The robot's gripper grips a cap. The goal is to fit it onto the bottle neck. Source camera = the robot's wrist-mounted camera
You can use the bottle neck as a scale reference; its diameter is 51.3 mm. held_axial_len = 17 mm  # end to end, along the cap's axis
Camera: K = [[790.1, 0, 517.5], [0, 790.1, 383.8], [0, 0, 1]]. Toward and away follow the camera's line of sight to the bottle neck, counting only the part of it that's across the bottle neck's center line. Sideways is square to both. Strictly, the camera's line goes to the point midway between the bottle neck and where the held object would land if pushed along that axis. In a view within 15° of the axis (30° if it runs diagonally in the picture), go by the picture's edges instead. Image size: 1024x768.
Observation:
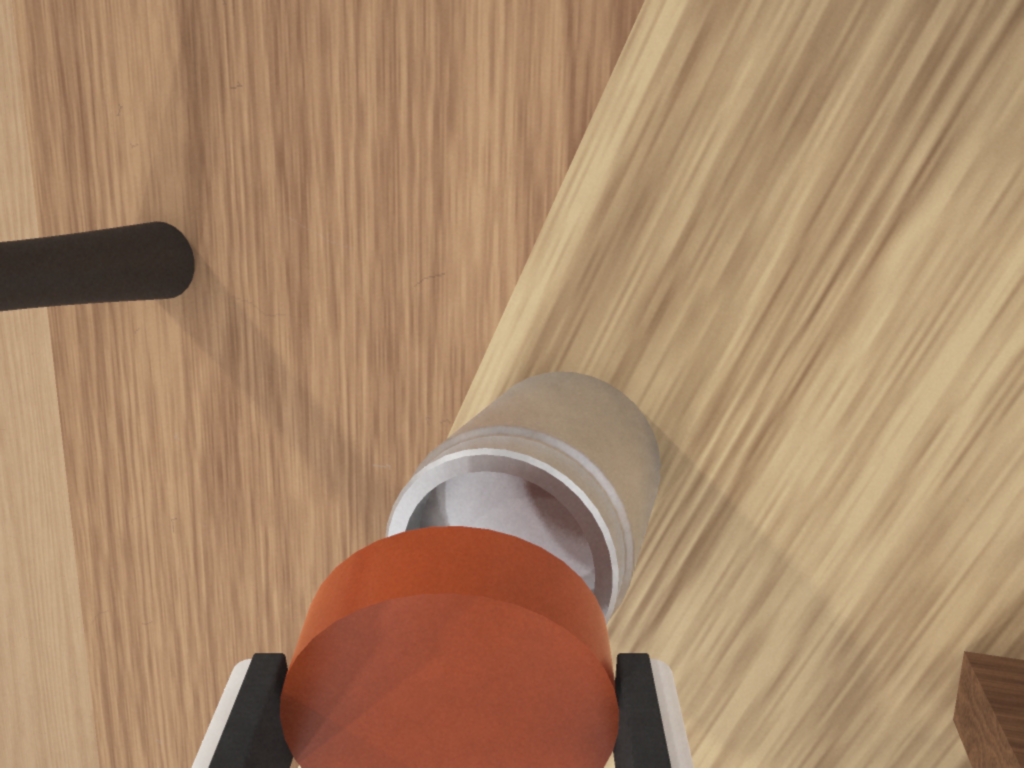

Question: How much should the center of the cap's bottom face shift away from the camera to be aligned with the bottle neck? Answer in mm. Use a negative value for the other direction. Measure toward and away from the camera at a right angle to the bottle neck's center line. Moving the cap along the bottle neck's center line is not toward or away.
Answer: -4.4

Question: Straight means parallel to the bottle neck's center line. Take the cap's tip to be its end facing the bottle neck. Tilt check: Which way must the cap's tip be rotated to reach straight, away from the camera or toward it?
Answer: The tip must be rotated 4° away from the camera.
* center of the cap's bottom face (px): (457, 648)
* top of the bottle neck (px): (495, 567)
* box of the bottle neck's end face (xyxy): [387, 454, 611, 673]
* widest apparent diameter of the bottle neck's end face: 237 px
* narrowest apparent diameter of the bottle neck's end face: 205 px
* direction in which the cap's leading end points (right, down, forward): [0.00, -0.44, 0.90]
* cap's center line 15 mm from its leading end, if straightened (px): (426, 696)
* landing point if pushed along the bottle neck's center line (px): (495, 589)
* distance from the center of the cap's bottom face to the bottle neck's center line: 5.0 mm
